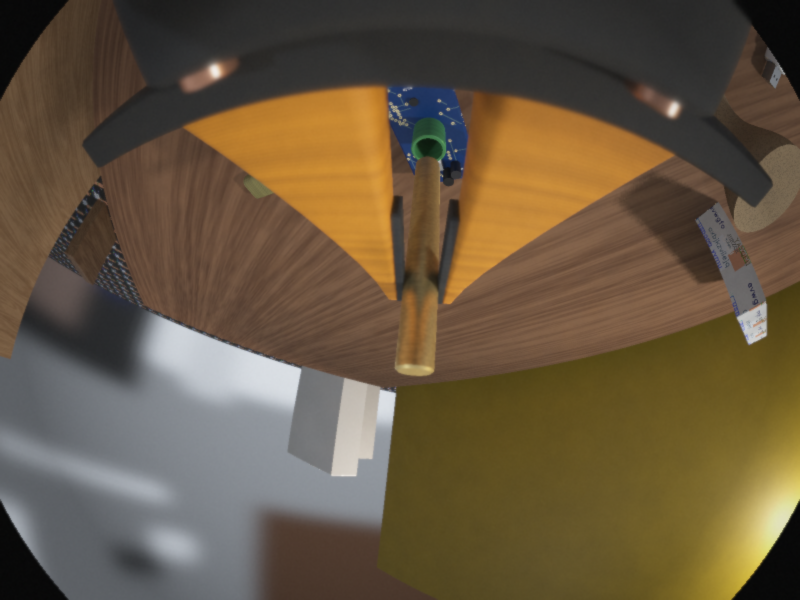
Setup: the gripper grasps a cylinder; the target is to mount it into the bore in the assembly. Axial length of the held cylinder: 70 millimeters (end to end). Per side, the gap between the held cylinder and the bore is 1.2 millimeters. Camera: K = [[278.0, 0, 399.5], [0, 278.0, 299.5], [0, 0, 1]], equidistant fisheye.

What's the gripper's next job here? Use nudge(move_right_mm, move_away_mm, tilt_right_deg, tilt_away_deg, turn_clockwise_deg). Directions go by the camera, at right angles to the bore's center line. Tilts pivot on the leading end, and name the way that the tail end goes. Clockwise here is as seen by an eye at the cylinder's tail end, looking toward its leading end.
nudge(0.0, 0.2, 0, 0, 0)
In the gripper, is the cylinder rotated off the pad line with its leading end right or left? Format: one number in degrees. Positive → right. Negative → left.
0
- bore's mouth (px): (428, 149)
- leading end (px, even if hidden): (427, 165)
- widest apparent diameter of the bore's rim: 28 px
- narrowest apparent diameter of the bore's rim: 23 px
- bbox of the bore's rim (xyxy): [414, 138, 442, 161]
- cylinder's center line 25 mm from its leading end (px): (425, 214)
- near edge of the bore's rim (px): (429, 138)
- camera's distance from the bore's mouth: 11.1 cm
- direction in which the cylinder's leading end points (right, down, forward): [0.10, -0.89, 0.45]
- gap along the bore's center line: 11.1 mm
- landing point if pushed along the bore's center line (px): (428, 149)
